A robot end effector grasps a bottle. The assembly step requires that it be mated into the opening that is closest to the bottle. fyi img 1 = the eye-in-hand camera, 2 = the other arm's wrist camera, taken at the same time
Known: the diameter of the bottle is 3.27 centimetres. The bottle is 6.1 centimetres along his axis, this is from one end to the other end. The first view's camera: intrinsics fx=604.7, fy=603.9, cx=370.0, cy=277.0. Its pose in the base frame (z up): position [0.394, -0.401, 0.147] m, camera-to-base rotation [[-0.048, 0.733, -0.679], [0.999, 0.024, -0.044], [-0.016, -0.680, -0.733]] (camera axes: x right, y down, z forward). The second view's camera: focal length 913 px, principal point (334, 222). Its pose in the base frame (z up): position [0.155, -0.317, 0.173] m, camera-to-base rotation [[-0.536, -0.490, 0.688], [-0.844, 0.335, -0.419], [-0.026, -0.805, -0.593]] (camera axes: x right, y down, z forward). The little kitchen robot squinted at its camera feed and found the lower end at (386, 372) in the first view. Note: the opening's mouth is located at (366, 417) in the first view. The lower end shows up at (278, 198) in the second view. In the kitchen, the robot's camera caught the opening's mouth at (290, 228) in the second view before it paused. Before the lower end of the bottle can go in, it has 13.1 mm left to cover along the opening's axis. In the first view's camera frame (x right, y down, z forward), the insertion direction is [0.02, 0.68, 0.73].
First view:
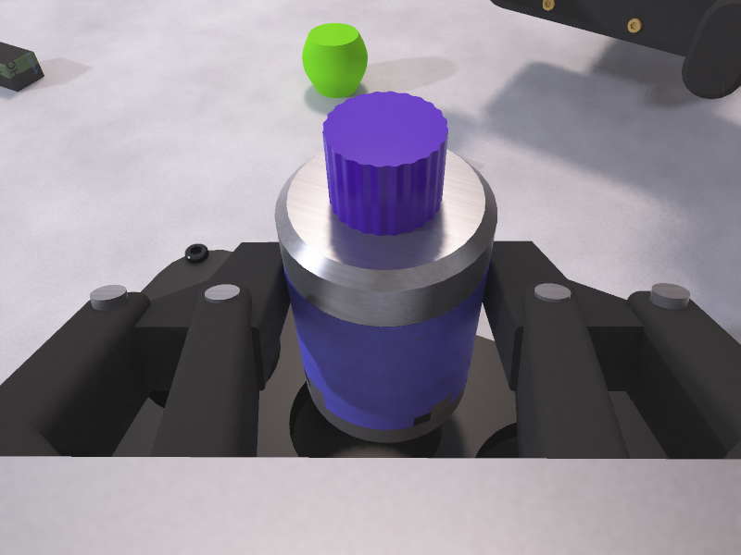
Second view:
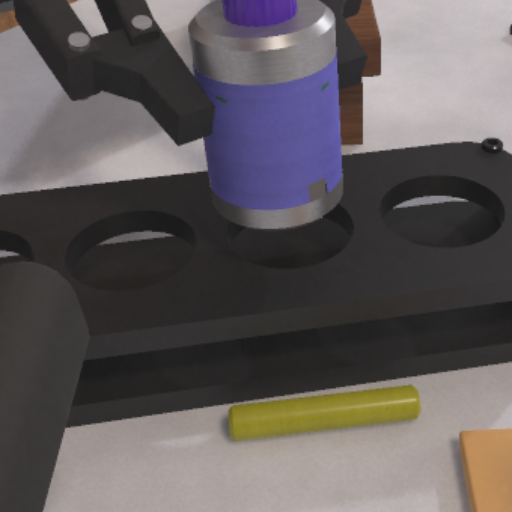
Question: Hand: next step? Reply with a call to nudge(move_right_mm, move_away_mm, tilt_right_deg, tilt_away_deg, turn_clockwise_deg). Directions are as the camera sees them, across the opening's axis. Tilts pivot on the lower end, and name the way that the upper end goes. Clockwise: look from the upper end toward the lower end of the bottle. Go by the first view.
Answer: nudge(-4.5, -2.8, 0, 3, 0)
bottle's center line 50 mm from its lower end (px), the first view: (385, 190)
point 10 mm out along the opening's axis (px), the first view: (365, 392)
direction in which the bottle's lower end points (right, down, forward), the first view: [0.02, 0.65, 0.76]
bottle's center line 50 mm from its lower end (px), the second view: (260, 8)
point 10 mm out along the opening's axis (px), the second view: (287, 197)
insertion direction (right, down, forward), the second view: [0.03, 0.80, 0.59]
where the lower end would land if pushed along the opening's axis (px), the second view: (281, 239)
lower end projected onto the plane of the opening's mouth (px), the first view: (386, 405)

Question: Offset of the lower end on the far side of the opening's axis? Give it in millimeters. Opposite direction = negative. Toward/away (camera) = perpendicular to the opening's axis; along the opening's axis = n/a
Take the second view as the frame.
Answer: -4.7

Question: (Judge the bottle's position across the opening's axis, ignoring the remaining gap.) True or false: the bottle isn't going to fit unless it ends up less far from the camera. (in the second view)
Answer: False
